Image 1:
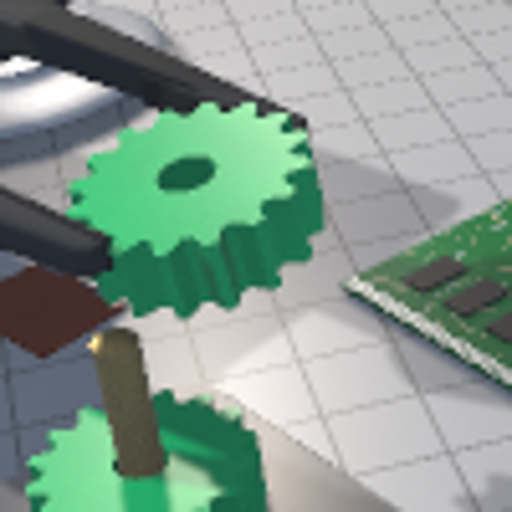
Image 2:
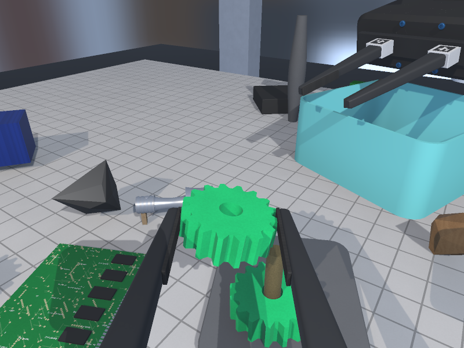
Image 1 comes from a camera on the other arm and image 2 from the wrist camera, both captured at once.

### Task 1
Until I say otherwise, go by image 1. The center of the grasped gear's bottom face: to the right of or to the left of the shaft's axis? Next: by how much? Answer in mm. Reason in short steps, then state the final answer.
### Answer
Lower end at [206, 237], shaft at [115, 341]
Gap along the axis ≈ 9.0 mm
Pushed straight on, it lands at [213, 280]
Its miss has a component of 107.6 px to the right
Scale that way ≈ 5.67 px/mm
Offset = 107.6 / 5.67 = 19.0 mm
Answer: 19.0 mm right

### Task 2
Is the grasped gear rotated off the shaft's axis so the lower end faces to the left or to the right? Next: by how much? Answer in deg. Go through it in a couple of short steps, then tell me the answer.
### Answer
Lower end at [206, 237]
10 mm back along its center line: [192, 192]
If it were straight, that would be at [198, 188]
The difference has a component of 6.9 px to the left
At about 5.77 px/mm, that's 6.9 / 5.77 = 1.2 mm
Its tail end leans asin(1.2 / 10) = 7° that way, so its lower end points to the right
Answer: 7° right

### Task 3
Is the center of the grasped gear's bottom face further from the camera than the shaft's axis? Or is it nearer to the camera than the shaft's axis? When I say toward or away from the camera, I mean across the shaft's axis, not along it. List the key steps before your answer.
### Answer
Image 1: lower end at [206, 237], shaft at [115, 341]
Image 2: lower end at [226, 234], shaft at [275, 250]
Let g be the gap along the axis, d the offset away from image 1's camera, and s the offset to the right in image 1
s ≈ 19.0 mm
In image 1 it looks 14.5 mm out along the axis: 0.84 g + 0.55 d - 0.02 s = 14.5
In image 2 it looks 4.8 mm out along the axis: 0.76 g - 0.57 d + 0.3 s = 4.8
Solving: g = 8.9 mm, d = 13.5 mm
Answer: further

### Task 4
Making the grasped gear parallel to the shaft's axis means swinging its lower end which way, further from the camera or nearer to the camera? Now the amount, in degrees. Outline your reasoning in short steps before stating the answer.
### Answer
If it were straight, the grasped gear would be seen about 60° from end-on
It's seen about 54° from end-on
Its tail end leans 60 - 54 = 6° nearer to the camera, so its lower end points further from the camera
Answer: 6° nearer
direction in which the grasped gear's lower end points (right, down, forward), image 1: [0.10, 0.68, 0.73]
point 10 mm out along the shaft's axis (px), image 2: [277, 233]
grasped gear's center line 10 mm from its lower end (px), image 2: [229, 216]
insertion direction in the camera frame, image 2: [-0.01, 0.88, 0.48]
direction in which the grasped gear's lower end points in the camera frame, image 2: [-0.16, 0.87, 0.47]
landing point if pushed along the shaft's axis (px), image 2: [226, 249]
